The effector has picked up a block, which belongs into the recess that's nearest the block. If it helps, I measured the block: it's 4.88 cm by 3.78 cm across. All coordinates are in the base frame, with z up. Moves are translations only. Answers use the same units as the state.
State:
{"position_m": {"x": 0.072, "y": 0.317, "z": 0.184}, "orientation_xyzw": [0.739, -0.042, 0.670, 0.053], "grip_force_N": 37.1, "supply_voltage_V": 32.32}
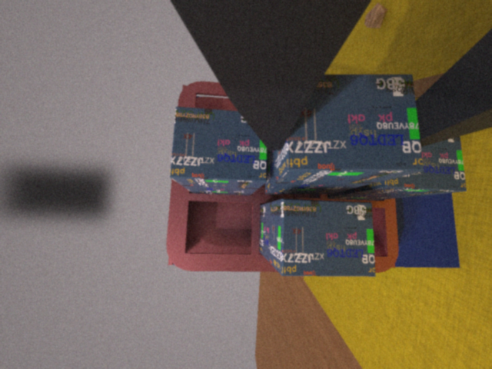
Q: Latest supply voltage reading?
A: 32.32 V
